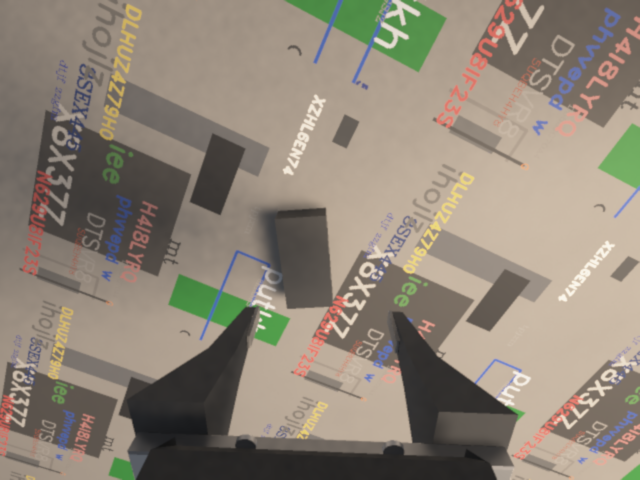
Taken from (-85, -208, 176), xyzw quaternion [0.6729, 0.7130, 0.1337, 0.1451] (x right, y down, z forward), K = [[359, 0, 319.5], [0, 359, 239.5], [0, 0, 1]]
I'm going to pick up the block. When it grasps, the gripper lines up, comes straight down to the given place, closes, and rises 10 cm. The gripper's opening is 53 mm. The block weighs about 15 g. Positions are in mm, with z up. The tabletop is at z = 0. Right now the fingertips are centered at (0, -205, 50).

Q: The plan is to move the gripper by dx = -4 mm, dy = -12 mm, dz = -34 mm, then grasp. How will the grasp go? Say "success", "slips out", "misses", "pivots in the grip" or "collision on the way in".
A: misses

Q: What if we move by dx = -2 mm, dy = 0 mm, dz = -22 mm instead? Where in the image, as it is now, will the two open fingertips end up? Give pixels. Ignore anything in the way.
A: (268, 282) and (381, 286)

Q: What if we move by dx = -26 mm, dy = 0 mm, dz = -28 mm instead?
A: (270, 229) and (385, 233)

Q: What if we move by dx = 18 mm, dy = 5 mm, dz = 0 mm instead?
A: (273, 347) and (394, 352)

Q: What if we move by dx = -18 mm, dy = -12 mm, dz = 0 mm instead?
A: (229, 272) and (362, 276)

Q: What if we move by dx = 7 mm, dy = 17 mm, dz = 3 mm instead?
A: (299, 331) and (427, 335)

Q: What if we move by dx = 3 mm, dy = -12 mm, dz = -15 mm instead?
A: (239, 298) and (355, 302)

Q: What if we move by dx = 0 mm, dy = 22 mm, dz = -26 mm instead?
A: (314, 283) and (424, 286)
